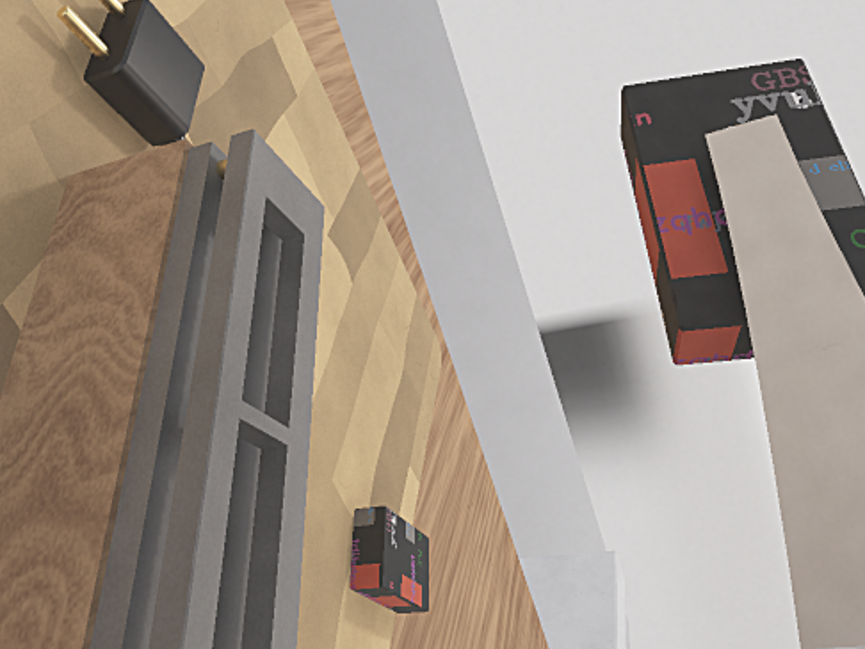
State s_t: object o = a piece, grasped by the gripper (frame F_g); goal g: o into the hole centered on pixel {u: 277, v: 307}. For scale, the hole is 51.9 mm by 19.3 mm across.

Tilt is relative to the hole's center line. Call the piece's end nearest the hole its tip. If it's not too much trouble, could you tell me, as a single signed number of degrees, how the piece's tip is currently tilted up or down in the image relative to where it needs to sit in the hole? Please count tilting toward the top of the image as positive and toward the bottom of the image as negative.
+5°
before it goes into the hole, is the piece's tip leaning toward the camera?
yes
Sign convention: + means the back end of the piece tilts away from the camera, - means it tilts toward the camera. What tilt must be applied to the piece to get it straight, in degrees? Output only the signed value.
-10
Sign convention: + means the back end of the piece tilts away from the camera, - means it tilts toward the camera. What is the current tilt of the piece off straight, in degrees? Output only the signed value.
+10
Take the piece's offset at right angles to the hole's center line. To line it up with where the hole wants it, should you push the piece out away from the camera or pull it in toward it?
Push out
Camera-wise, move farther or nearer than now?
Farther
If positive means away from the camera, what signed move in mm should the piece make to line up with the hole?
+26 mm
